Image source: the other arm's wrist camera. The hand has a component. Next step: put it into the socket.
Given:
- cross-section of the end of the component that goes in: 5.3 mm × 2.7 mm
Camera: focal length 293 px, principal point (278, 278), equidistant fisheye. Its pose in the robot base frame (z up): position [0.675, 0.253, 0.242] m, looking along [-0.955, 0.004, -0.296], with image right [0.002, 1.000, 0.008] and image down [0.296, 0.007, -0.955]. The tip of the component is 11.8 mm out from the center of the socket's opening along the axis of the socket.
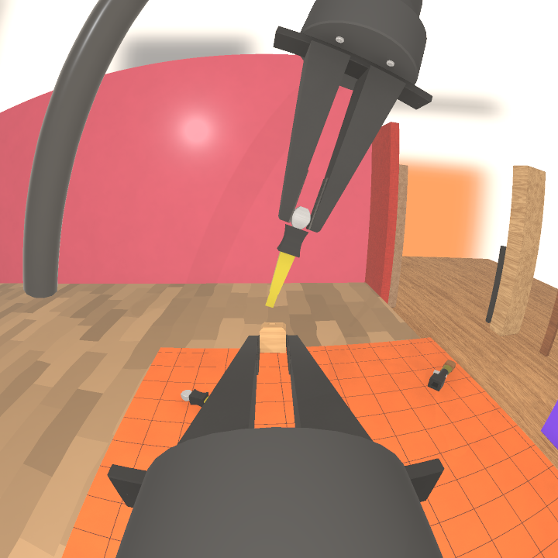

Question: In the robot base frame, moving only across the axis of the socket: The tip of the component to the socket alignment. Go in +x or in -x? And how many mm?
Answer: Unclear from this view: somewhere between 7.0 mm -x and 3.0 mm +x. A closer look or another angle would help.
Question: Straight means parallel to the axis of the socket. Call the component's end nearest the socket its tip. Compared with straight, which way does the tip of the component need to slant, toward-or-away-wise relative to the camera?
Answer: Toward the camera
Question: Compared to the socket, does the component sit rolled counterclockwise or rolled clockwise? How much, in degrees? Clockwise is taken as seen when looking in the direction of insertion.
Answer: Unclear from this view: somewhere between 33 deg clockwise and 23 deg counterclockwise. A closer look or another angle would help.
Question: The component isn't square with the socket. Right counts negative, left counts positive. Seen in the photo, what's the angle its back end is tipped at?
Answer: -19°
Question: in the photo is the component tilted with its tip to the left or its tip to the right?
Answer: left
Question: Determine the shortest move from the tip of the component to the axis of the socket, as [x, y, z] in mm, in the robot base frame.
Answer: [-0.2, 1.9, 0.0]
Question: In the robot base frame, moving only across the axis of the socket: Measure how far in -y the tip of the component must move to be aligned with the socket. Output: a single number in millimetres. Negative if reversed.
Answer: -1.9
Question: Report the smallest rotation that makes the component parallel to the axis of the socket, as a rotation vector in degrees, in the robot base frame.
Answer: [19, -4, 3]
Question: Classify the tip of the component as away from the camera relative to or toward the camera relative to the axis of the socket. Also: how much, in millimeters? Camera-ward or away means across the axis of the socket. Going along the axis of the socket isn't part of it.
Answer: Unclear from this view: probably between 6.0 mm toward and 4.0 mm away. I'd look again from closer, or from another side.
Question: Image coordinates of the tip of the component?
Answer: (269, 306)
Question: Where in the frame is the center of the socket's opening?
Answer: (272, 323)
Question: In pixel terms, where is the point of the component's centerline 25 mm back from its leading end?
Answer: (282, 269)
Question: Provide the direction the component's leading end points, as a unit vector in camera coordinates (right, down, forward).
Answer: [-0.33, 0.93, 0.19]
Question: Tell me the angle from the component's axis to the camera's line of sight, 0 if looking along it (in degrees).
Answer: 74 deg
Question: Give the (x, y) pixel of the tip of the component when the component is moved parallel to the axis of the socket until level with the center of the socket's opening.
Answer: (269, 323)
